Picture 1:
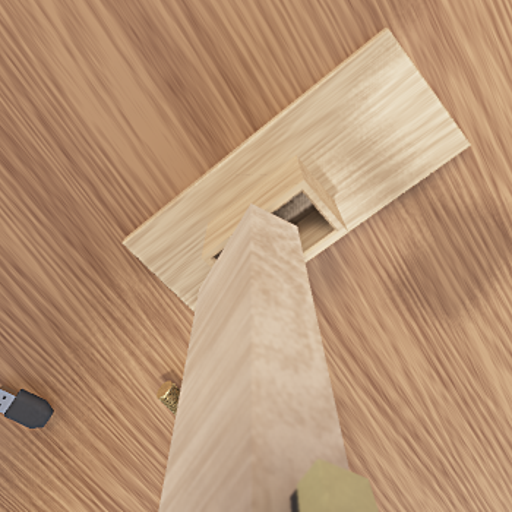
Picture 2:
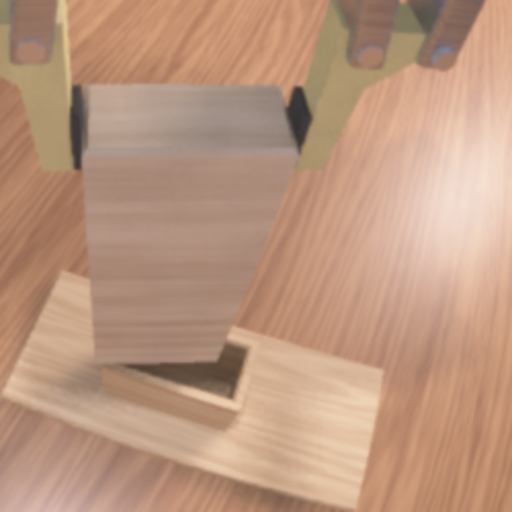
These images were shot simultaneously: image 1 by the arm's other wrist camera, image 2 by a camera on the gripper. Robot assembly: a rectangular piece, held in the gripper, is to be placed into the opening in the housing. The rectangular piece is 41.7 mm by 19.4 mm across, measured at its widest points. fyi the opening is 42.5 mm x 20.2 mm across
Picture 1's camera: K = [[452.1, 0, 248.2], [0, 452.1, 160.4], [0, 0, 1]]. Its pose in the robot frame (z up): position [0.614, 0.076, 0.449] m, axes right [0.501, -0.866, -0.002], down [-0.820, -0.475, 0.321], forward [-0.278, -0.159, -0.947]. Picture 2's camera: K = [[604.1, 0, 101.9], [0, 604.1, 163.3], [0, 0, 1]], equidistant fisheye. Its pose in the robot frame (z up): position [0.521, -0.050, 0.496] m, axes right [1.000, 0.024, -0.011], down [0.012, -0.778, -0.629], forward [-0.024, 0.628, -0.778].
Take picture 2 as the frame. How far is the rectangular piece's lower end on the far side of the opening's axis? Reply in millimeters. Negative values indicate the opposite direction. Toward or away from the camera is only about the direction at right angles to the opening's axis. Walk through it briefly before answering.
Picture 2: tip at [155, 338], opening at [183, 355]
Picture 1: tip at [246, 257], opening at [274, 245]
Let g be the gap along the axis, d the offset away from picture 2's camera, and s the offset to the right in picture 2
s ≈ -10.8 mm
In picture 2 it looks 3.0 mm out along the axis: 0.37 g + 0.93 d + 0.06 s = 3.0
In picture 1 it looks 3.6 mm out along the axis: 0.49 g - 0.67 d - 0.56 s = 3.6
Solving: g = 0.2 mm, d = 3.8 mm
So: 3.8

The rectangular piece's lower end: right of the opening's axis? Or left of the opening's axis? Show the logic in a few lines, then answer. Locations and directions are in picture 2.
Tip at [155, 338], opening at [183, 355]
Gap along the axis ≈ 0.2 mm
Pushed straight in, it lands at [155, 338]
Its miss has a component of 30.8 px left
Scale that way ≈ 2.86 px/mm
Offset = 30.8 / 2.86 = 10.8 mm
So: Left

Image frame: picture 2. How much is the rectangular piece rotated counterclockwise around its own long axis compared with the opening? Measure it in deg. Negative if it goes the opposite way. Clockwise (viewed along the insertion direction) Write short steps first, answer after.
Across its tip, its midline runs from [99, 339] to [210, 336]
Matched to the opening, that would run from [102, 320] to [208, 355]
So it's rolled about 21° counterclockwise
So: 21
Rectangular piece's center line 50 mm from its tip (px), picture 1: [245, 353]
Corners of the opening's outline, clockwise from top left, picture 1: [213, 259], [302, 192], [335, 231], [248, 293]
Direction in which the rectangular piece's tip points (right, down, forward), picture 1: [0.00, -0.32, 0.95]
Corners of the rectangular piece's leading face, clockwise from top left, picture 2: [99, 317], [208, 315], [212, 359], [98, 361]
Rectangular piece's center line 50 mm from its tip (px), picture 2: [166, 270]
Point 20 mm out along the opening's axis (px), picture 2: [189, 332]
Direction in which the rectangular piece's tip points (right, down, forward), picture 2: [0.01, 0.63, 0.78]
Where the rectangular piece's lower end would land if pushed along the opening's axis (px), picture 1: [246, 257]
